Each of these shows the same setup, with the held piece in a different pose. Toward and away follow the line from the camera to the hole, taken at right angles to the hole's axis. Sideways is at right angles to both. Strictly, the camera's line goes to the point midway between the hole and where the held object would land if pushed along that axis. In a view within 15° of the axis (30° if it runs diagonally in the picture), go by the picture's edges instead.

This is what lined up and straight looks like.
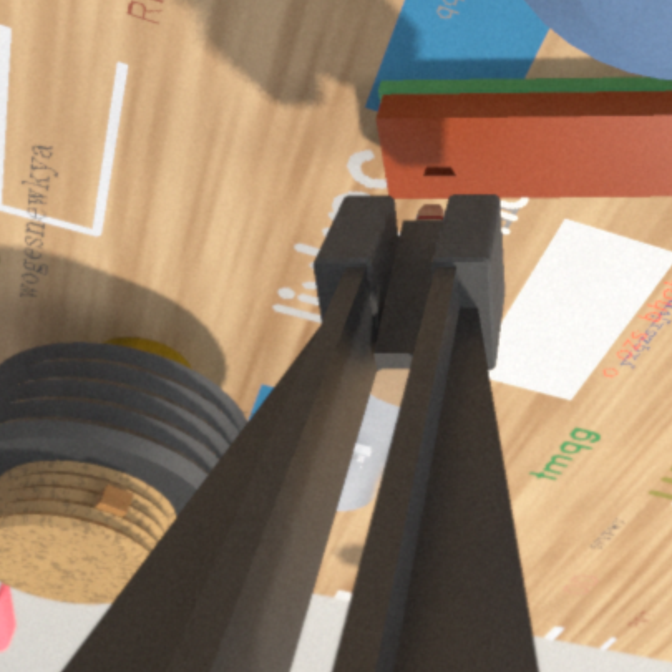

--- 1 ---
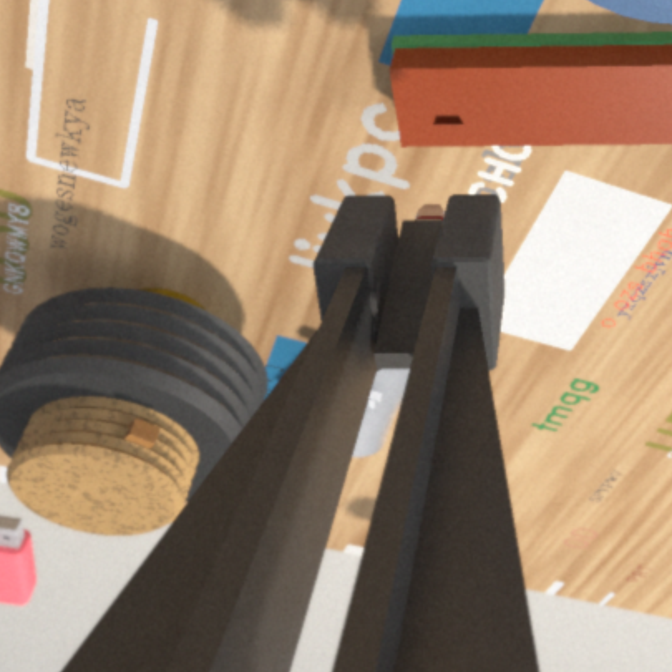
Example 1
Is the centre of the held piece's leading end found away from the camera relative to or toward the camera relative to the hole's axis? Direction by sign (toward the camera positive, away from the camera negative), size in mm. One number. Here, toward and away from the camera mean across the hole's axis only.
-0.1

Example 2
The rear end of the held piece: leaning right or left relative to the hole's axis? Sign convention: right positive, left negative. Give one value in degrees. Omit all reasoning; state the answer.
0

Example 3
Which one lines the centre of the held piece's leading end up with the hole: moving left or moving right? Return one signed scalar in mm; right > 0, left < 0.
0.0

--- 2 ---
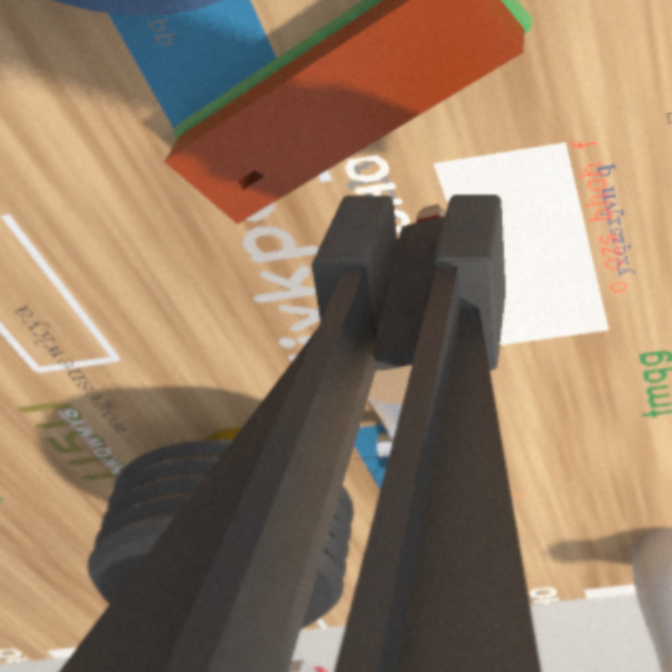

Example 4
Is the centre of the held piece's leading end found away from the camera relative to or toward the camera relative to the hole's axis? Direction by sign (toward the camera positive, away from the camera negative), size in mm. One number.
13.9

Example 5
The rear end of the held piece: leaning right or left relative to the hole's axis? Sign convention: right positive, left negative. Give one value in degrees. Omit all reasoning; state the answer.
0

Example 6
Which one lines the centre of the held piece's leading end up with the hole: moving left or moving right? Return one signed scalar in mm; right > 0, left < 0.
-31.3

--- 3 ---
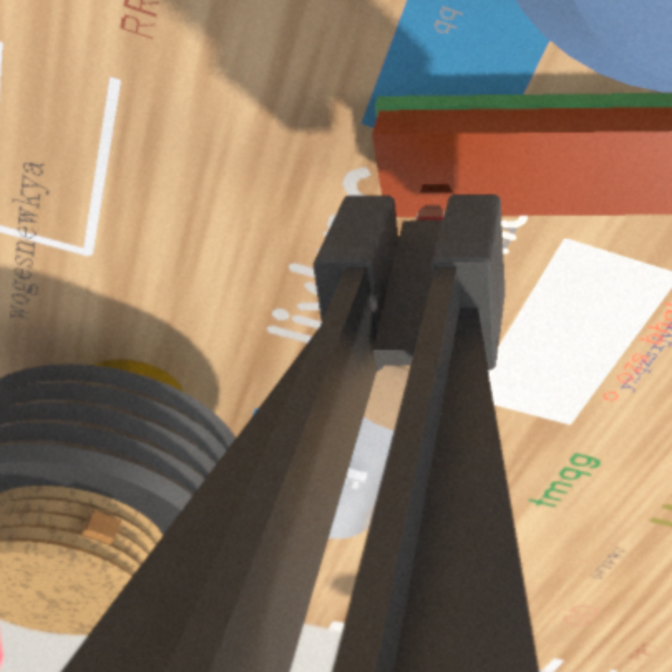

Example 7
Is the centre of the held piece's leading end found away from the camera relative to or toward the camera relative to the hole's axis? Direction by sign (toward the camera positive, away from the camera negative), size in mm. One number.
0.1

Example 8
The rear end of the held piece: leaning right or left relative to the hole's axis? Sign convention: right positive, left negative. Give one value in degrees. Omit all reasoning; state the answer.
0

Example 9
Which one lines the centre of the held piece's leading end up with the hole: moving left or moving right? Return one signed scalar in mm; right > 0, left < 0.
-0.1

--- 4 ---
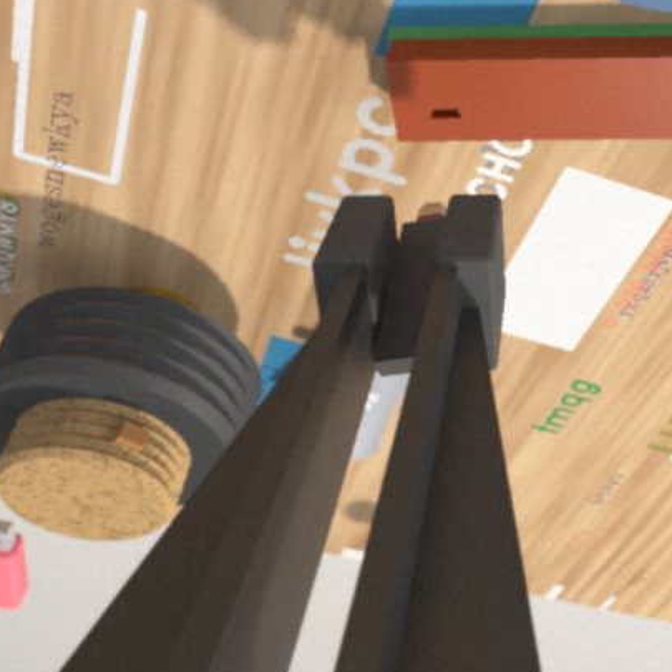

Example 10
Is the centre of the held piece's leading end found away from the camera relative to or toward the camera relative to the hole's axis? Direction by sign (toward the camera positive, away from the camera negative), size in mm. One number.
-3.6

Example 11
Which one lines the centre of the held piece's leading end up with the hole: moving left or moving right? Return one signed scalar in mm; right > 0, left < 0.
-0.7

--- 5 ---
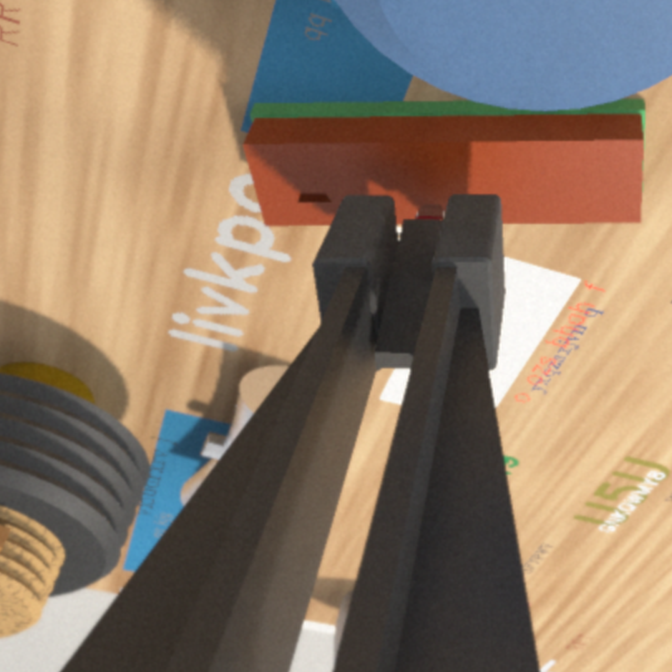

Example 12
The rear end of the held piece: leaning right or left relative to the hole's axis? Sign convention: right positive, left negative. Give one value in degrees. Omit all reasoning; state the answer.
0

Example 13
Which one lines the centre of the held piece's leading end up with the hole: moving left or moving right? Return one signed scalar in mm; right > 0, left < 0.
-19.8

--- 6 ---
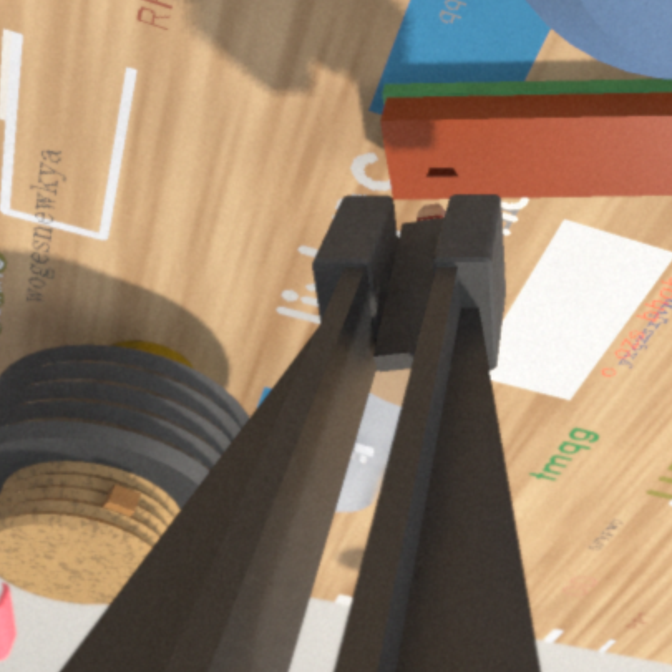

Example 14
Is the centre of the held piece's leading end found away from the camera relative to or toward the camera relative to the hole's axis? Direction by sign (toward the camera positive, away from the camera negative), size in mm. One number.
2.4

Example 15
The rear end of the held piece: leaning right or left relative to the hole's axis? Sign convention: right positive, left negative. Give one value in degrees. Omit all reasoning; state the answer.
0

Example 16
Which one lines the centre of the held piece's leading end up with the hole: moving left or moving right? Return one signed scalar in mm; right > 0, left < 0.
0.6
